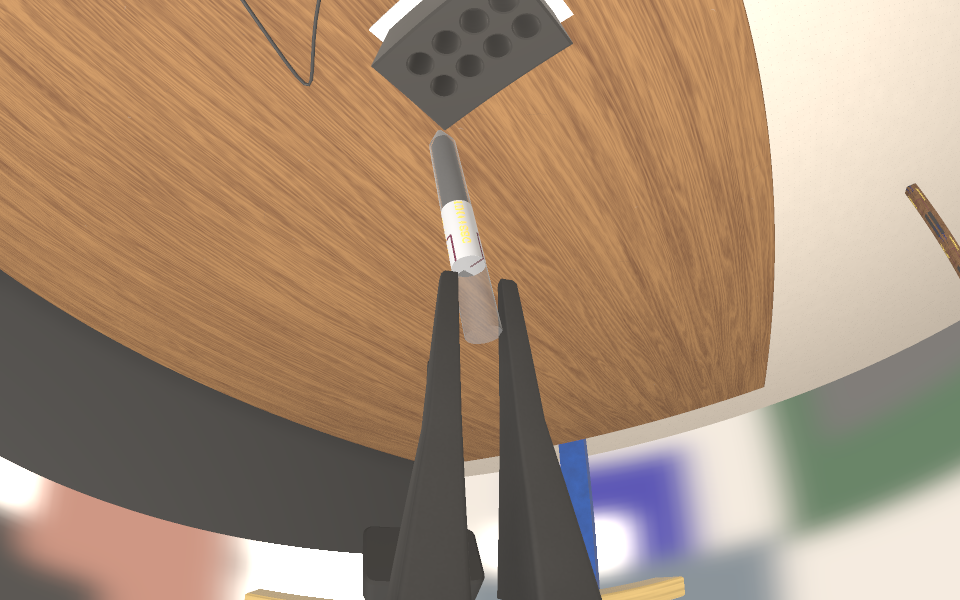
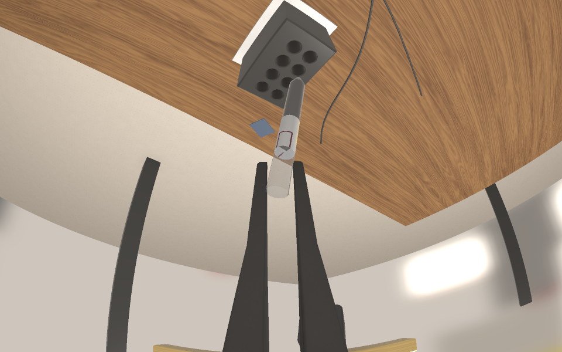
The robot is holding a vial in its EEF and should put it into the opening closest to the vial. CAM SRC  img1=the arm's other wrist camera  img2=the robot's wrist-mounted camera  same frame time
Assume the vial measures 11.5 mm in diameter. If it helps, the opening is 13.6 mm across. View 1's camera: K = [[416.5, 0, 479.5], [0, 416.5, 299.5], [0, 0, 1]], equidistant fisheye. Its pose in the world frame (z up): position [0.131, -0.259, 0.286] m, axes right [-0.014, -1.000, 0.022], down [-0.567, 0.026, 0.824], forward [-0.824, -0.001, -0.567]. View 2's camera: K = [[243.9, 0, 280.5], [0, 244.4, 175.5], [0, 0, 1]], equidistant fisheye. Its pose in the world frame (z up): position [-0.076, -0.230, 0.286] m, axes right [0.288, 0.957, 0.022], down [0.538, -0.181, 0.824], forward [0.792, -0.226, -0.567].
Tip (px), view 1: (439, 132)
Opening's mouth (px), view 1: (444, 86)
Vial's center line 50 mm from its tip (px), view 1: (456, 209)
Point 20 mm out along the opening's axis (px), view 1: (442, 103)
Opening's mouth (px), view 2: (294, 47)
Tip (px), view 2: (298, 78)
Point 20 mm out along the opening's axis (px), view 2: (295, 56)
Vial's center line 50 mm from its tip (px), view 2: (290, 120)
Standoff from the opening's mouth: 52.5 mm
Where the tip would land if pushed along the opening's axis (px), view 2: (294, 49)
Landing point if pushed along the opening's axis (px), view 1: (444, 83)

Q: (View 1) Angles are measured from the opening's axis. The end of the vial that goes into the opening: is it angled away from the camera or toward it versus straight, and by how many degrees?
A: Toward the camera, 2°

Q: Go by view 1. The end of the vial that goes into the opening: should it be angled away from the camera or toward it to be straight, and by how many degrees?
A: Away from the camera, 2°

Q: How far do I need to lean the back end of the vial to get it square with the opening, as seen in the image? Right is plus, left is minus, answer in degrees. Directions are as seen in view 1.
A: -10°

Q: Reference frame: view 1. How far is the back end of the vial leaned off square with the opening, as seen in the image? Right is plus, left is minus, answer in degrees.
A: 10°
